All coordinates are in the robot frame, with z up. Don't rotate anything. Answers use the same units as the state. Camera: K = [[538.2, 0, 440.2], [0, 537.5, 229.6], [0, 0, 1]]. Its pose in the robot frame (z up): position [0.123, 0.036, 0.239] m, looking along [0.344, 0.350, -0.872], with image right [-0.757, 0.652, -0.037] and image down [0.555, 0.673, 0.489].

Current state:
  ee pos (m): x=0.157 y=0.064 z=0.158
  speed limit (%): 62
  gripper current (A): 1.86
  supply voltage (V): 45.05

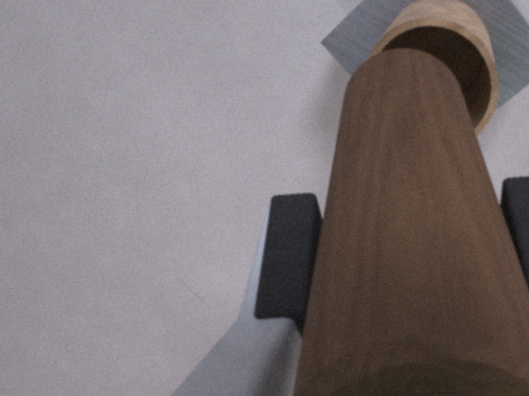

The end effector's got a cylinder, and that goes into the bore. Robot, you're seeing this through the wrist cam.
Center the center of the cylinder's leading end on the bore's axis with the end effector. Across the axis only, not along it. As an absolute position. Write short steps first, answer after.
Now at x=0.157 y=0.064 z=0.158
Move by x=-0.007 y=0.002 z=0.000
x: 0.157 - 0.007 = 0.150
y: 0.064 + 0.002 = 0.066
z: 0.158 + 0.000 = 0.158
Final answer: x=0.150 y=0.066 z=0.158
